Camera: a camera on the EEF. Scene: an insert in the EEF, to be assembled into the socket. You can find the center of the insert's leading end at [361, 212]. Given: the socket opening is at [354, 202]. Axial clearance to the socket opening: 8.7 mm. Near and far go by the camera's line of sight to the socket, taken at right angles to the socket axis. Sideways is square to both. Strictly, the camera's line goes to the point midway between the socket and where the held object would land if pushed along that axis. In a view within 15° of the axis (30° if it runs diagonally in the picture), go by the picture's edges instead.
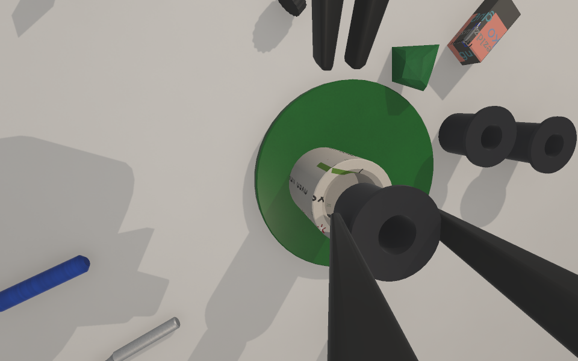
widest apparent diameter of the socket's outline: 59 px
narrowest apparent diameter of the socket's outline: 51 px
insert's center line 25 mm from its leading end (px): [395, 233]
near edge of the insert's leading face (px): [338, 197]
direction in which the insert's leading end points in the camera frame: [-0.23, -0.20, 0.95]
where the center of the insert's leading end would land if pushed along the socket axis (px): [352, 205]
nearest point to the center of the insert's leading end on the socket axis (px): [363, 208]

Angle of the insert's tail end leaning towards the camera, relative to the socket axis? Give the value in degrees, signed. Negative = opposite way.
2
